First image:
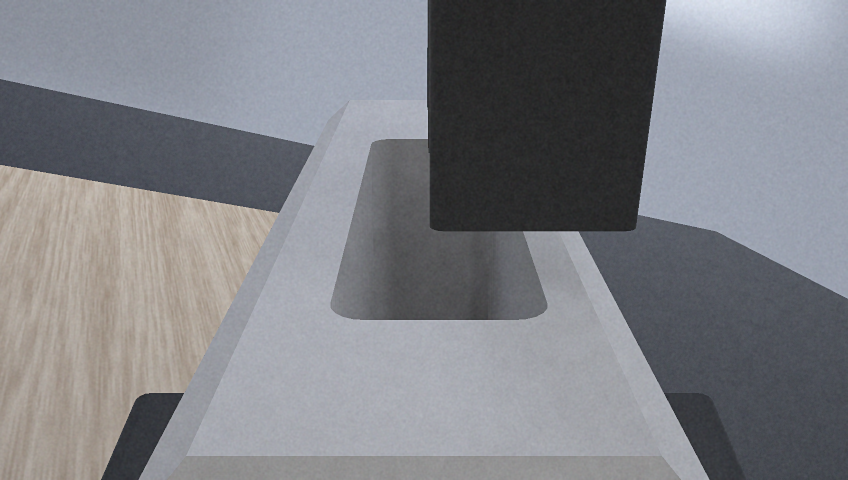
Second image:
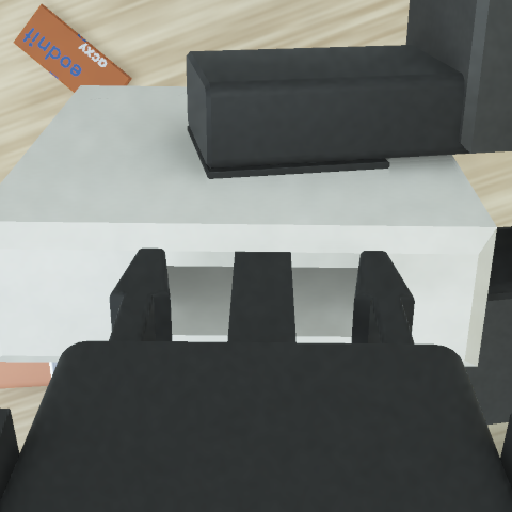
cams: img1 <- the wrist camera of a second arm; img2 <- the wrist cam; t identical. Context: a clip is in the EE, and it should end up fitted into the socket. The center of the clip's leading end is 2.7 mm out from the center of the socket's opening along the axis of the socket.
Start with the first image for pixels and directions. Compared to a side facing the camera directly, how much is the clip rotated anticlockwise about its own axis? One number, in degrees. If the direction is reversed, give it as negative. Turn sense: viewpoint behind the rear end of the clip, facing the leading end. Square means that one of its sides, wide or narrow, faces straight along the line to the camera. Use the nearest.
6
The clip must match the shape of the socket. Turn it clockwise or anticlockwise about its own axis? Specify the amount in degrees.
0 deg
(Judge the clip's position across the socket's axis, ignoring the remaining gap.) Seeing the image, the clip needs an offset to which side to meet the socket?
The left
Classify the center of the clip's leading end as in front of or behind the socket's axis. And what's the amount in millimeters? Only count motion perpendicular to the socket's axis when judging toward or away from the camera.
behind, 0.2 mm
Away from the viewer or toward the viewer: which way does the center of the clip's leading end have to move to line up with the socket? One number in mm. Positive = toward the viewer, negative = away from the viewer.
0.2
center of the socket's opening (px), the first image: (434, 201)
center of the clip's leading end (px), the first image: (503, 148)
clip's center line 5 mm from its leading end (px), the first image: (507, 46)
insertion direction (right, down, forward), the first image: [0.00, 0.93, 0.36]
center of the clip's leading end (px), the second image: (262, 284)
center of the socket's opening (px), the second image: (262, 302)
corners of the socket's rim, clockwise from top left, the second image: (127, 265), (398, 268), (392, 337), (132, 334)
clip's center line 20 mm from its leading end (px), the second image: (261, 405)
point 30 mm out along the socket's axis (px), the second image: (260, 507)
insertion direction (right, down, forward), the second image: [0.00, -0.43, 0.90]
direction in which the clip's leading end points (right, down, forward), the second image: [0.00, -0.43, 0.90]
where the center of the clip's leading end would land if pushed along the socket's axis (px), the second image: (262, 272)
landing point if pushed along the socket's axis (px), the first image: (501, 200)
